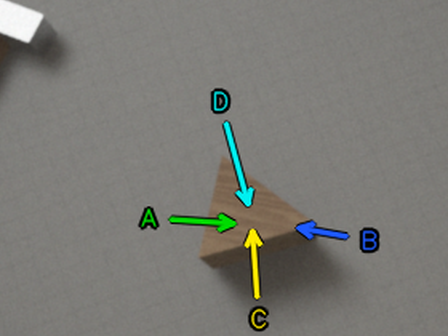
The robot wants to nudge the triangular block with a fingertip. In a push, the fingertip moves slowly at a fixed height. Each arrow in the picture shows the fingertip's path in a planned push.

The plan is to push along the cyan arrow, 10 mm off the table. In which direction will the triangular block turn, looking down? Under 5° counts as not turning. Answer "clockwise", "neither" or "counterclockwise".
counterclockwise
